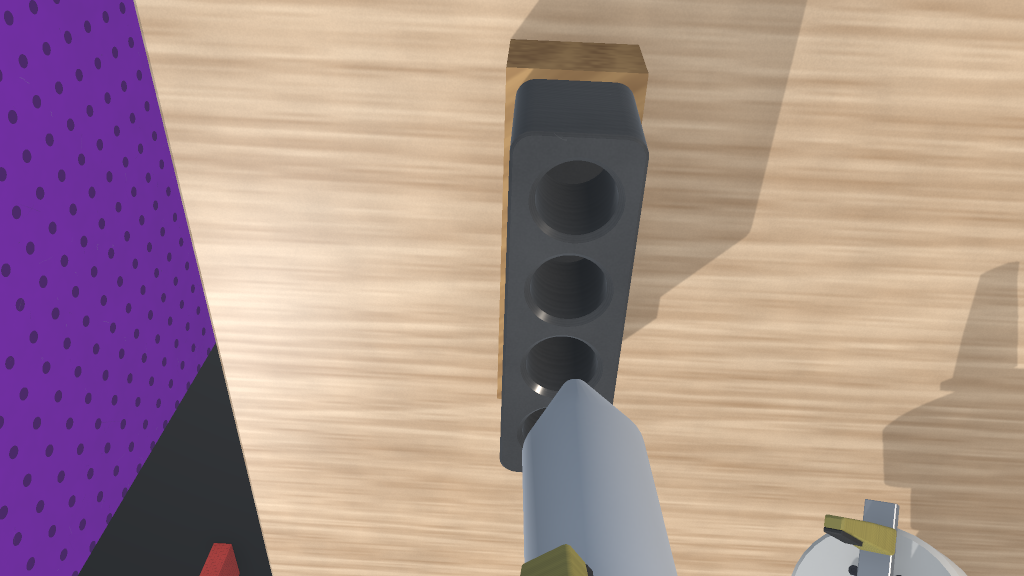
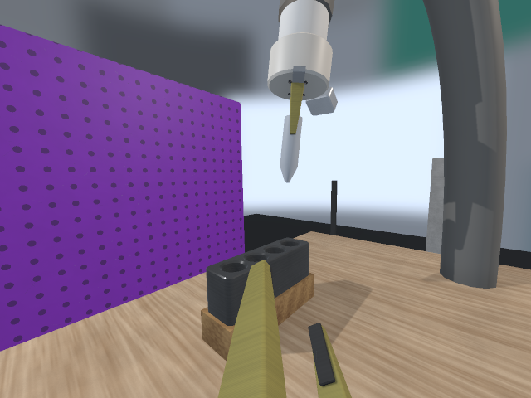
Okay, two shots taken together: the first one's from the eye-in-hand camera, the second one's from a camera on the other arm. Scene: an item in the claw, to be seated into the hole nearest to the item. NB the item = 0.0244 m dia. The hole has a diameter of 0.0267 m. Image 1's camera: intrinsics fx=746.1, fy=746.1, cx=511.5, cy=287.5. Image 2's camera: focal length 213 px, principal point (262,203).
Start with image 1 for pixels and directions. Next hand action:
Tilt the item's rear end 3.2° left and 6.6° away from the camera, pivoting on its tip. Move the item 3 mm right and 2 mm towards the camera. Then guide it straight in.
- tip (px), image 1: (574,390)
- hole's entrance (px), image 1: (576,201)
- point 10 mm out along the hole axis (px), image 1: (577,217)
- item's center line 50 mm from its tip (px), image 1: (598,566)
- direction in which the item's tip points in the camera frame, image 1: [0.00, -0.46, 0.89]
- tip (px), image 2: (287,182)
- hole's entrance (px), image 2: (289,243)
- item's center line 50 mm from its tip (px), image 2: (290,146)
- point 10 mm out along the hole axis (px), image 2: (289,236)
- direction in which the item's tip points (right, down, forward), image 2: [-0.09, 0.99, 0.06]
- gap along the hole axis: 86 mm
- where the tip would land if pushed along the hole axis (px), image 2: (287,243)
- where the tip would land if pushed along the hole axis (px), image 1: (567,207)
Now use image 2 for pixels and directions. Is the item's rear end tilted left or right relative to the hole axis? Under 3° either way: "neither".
right
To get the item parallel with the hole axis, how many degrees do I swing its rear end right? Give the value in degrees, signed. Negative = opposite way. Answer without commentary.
-5.9
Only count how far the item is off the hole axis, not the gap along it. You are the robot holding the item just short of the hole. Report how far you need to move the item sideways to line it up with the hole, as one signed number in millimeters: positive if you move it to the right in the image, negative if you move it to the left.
+4 mm
